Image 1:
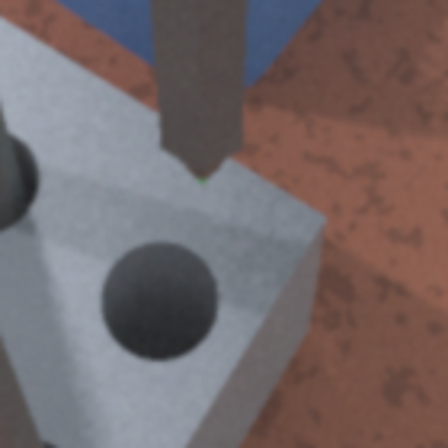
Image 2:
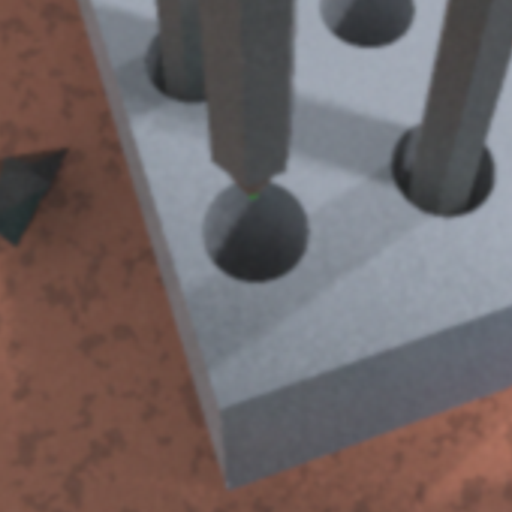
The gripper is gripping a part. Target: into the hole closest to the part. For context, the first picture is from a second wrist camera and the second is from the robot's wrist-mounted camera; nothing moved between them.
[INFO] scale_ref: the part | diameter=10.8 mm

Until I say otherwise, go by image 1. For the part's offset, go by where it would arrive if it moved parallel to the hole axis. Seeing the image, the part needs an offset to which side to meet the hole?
The left
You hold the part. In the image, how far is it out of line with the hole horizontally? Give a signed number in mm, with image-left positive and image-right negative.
-6.5 mm
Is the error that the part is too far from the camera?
Yes
